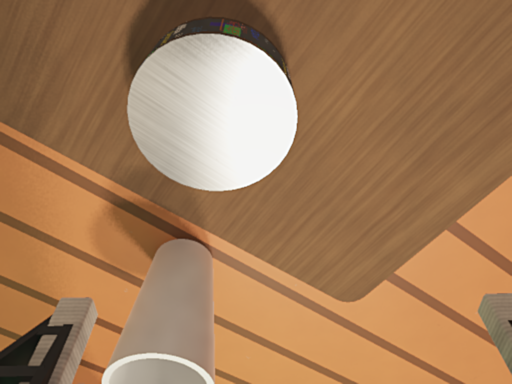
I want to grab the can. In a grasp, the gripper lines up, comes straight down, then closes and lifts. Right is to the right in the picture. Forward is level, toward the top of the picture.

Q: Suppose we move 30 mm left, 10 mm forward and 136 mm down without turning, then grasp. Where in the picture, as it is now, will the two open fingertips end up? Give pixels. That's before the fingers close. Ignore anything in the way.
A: [113, 91] and [315, 89]

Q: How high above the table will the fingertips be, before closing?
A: 19 mm

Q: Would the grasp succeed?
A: Yes

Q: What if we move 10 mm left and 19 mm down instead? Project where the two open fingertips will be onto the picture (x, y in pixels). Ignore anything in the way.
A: [82, 258] and [420, 255]

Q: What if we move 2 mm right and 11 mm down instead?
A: [113, 278] and [470, 275]
